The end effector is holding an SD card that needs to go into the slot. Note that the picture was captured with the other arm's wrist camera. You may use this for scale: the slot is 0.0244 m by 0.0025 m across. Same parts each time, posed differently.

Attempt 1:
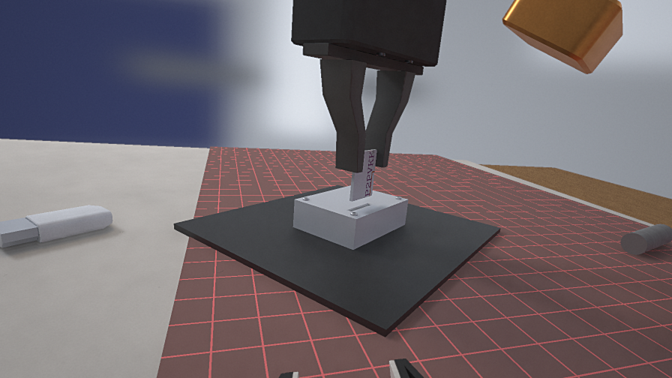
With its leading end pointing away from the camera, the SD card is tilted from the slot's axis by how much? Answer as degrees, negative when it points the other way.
0.0

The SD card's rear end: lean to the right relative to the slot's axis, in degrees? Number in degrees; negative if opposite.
0.0

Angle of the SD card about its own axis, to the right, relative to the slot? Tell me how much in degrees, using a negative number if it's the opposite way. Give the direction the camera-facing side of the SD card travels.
0.0

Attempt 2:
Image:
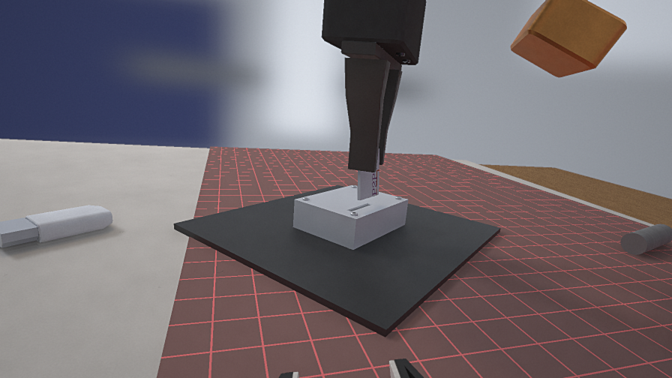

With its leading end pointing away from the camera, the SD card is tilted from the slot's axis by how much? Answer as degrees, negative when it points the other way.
-4.3

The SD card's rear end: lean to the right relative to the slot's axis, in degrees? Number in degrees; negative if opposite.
-5.4

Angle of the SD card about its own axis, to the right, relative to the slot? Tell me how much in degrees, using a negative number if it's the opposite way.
1.7

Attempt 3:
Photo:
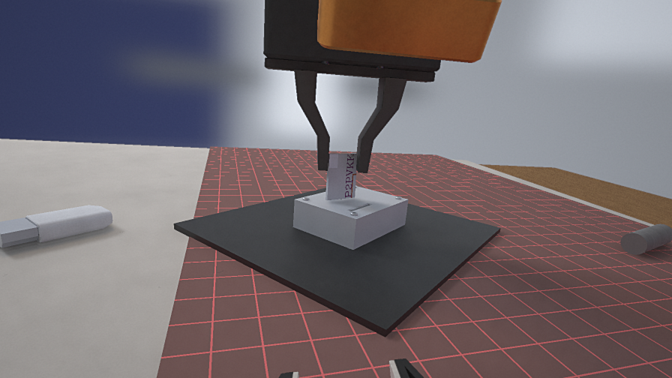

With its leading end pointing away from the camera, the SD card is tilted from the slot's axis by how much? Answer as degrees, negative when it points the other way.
-3.0

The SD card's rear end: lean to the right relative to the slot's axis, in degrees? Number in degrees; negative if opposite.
-1.6

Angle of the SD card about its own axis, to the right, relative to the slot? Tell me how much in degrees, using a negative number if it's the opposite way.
-17.3

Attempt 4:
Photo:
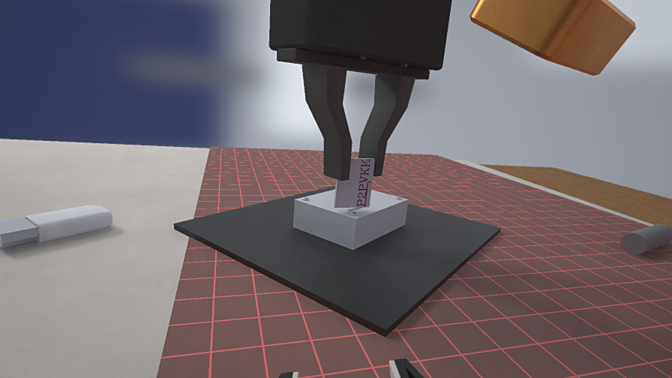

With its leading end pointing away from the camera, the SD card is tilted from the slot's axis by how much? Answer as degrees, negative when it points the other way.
-0.1

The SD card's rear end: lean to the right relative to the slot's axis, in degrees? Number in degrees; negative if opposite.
0.6

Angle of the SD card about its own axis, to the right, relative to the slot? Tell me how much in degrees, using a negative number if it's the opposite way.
-33.2

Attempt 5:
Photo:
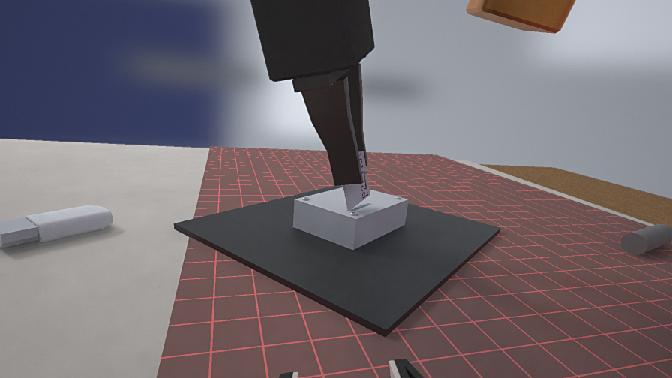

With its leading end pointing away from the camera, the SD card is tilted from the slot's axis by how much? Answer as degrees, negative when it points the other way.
10.1

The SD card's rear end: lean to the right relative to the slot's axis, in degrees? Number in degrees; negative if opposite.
-14.1

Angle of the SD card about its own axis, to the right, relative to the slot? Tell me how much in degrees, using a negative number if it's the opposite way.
-0.9

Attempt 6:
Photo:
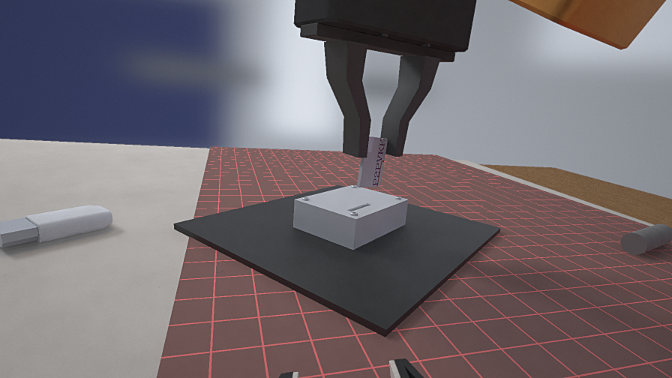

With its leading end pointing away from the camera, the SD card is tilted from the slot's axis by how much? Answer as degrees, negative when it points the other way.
-5.3

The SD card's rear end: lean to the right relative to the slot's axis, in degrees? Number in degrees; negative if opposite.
3.5

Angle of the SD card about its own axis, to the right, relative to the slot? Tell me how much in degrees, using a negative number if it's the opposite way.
-2.1

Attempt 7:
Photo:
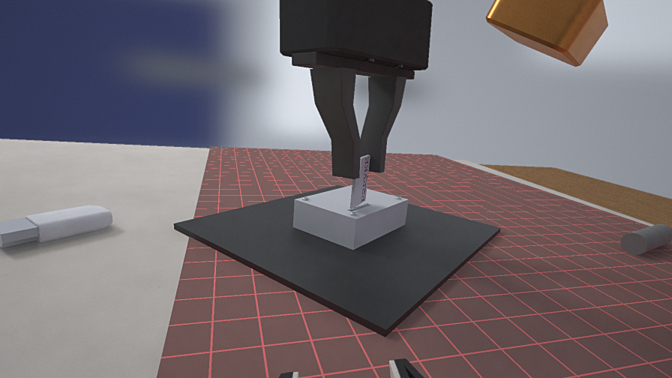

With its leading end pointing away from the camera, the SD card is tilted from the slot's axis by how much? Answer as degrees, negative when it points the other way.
0.0

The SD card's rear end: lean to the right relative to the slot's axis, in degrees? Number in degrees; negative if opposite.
0.0

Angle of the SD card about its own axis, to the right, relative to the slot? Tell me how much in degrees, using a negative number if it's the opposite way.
13.4

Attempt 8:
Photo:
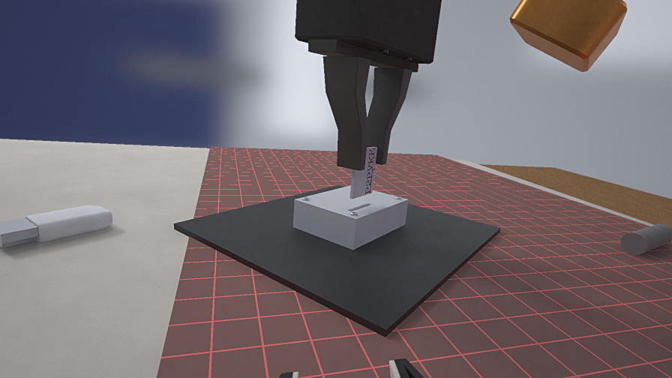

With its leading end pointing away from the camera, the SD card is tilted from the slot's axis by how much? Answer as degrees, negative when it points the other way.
0.2

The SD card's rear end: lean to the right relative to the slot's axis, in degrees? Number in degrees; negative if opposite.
0.0

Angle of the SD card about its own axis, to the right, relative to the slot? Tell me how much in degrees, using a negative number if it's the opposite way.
0.0
